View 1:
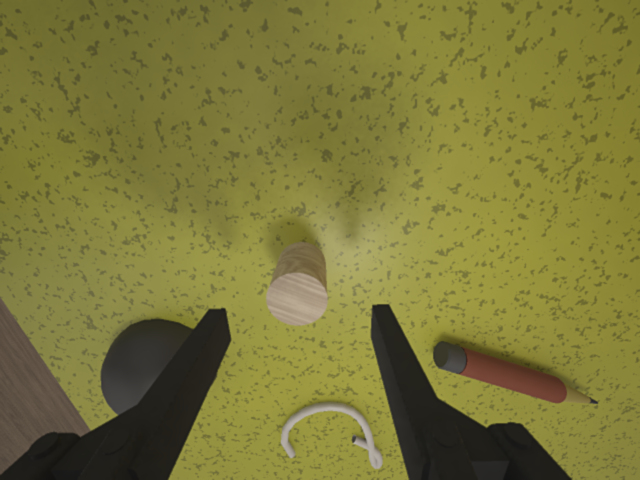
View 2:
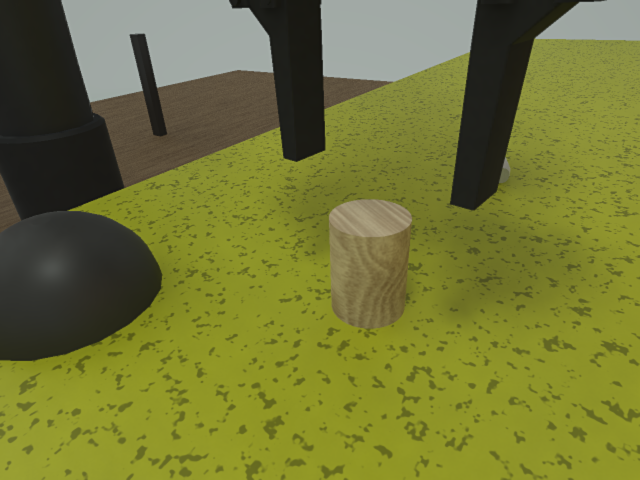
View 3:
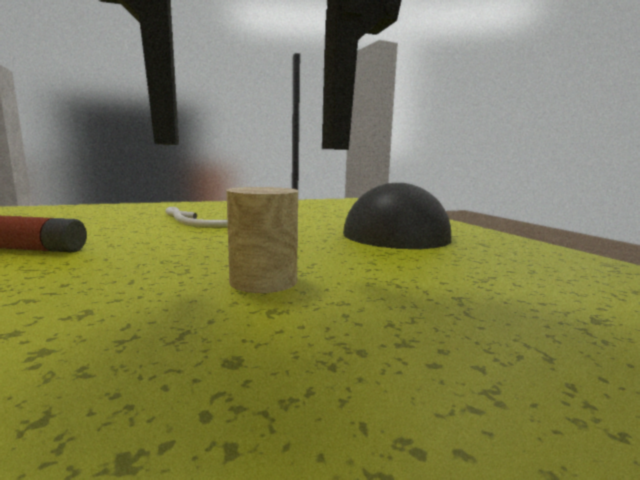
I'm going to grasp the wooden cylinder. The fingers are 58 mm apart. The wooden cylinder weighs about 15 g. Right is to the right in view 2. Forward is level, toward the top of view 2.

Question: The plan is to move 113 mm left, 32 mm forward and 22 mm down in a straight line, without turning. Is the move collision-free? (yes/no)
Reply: yes
